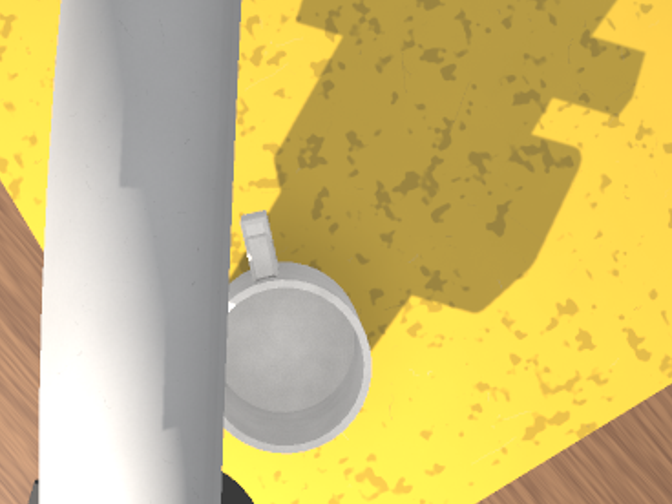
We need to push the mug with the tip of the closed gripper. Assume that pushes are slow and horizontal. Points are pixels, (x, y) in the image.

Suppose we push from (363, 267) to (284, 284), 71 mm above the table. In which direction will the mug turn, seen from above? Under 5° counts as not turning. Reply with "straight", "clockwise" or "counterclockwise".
counterclockwise
